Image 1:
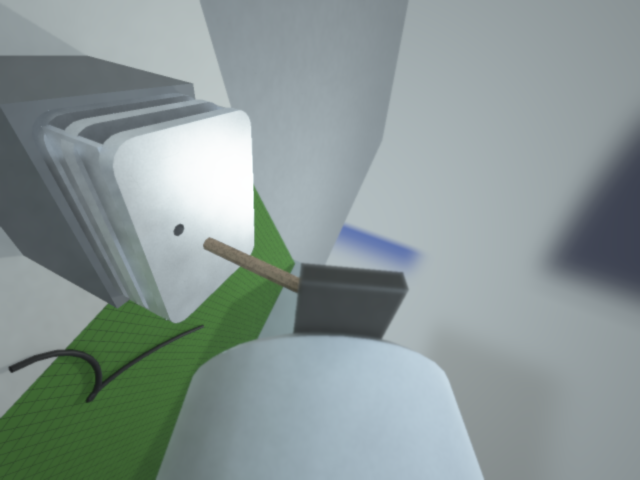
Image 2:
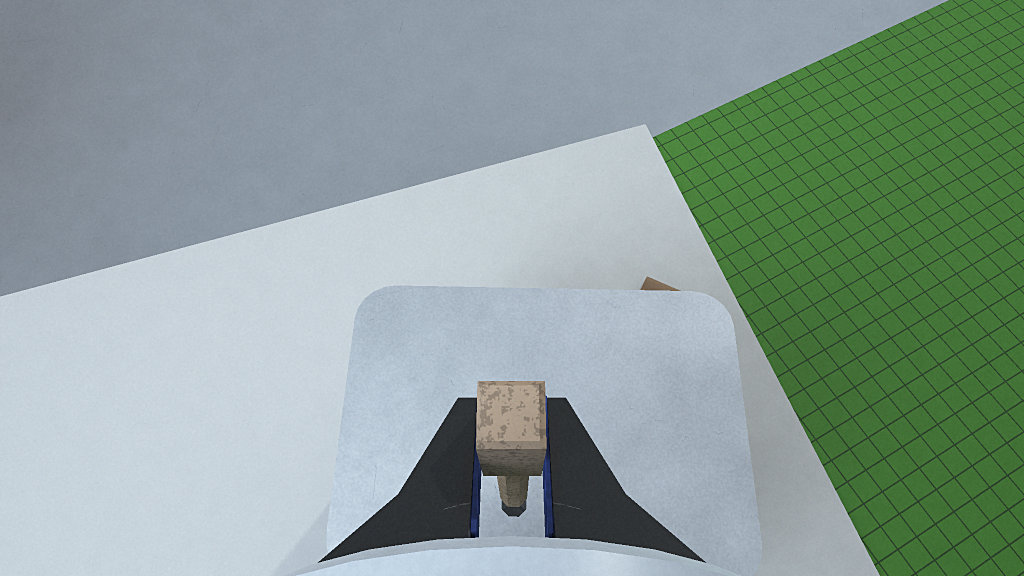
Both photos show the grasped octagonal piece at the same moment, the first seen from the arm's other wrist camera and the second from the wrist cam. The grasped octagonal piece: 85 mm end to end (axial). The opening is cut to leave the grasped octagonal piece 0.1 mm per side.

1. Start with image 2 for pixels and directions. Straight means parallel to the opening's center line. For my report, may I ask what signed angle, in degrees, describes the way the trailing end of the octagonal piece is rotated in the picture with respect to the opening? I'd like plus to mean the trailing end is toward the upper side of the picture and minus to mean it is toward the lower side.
-2°
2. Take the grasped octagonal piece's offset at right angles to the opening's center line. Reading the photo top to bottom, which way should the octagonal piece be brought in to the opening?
Toward the top
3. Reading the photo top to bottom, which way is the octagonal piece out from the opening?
Toward the bottom
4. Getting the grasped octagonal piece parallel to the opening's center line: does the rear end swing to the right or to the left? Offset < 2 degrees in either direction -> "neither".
neither
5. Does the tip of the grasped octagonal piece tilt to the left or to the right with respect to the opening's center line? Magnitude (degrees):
0 degrees
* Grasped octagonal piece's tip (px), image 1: (208, 243)
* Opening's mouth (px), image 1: (179, 229)
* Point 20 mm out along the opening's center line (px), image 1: (207, 242)
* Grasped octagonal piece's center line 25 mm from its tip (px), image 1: (246, 261)
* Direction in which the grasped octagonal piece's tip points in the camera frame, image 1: [-0.90, -0.36, 0.26]
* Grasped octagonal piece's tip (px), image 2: (513, 493)
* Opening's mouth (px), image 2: (513, 503)
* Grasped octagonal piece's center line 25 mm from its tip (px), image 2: (513, 477)
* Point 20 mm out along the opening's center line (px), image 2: (514, 491)
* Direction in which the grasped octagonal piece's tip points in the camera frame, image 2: [0.01, 0.41, 0.91]
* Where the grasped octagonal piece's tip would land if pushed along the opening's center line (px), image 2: (513, 505)
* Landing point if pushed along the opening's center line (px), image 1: (178, 230)
